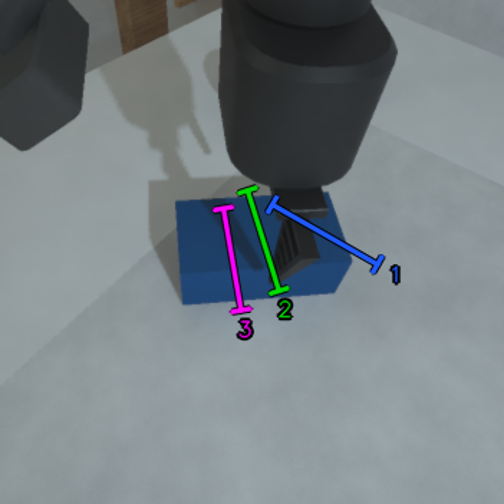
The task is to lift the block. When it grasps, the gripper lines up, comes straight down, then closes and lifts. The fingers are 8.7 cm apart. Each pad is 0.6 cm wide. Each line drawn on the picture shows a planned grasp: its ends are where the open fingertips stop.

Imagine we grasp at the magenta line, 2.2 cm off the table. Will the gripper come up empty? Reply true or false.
false
